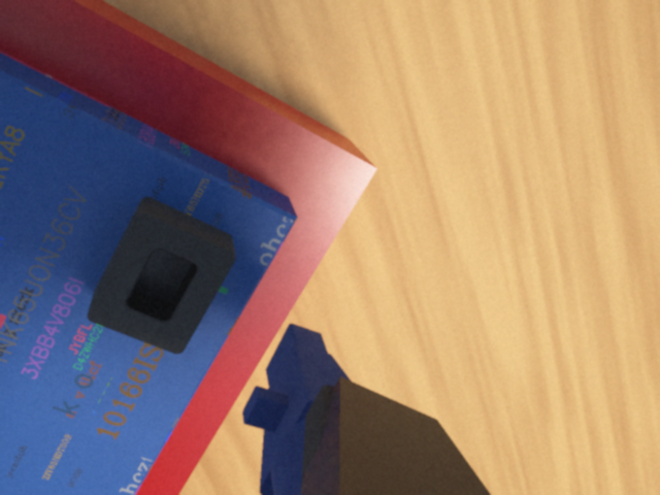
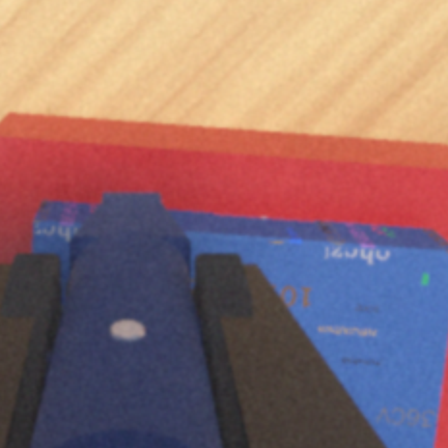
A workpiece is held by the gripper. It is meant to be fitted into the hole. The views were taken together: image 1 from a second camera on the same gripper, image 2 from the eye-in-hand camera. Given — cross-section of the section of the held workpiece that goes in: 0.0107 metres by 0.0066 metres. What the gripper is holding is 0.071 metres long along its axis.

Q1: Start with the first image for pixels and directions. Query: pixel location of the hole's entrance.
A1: (161, 287)
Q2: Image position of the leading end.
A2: (293, 350)
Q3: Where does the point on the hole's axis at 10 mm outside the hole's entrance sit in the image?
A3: (159, 314)
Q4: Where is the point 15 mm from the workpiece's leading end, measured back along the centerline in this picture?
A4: (306, 400)
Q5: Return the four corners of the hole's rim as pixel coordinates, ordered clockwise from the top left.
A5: (155, 247), (199, 267), (167, 324), (124, 307)
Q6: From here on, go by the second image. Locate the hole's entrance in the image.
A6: (120, 332)
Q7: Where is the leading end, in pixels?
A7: (131, 208)
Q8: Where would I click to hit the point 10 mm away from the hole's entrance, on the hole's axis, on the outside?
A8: (118, 362)
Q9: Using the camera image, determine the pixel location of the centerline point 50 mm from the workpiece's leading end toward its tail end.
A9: (128, 363)
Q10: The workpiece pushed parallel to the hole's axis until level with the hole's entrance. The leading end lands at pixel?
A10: (131, 203)
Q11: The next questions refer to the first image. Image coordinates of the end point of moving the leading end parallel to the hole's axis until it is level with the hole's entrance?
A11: (291, 343)
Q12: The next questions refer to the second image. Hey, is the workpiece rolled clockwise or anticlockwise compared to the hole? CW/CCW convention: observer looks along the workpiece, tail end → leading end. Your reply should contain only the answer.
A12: Anticlockwise
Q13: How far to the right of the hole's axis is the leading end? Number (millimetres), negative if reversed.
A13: 1.0
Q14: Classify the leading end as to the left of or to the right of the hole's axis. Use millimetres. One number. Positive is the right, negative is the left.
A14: 1.0
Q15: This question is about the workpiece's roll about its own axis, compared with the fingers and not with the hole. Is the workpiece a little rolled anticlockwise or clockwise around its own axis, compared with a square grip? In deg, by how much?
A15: 0°
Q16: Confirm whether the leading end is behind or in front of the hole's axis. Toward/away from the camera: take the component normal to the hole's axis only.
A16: In front
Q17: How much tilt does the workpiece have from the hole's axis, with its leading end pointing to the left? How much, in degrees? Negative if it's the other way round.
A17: 0
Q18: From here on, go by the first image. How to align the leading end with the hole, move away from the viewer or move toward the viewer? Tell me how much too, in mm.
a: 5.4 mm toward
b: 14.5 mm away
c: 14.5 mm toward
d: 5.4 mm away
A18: c
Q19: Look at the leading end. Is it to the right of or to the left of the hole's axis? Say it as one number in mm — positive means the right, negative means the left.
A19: 21.4
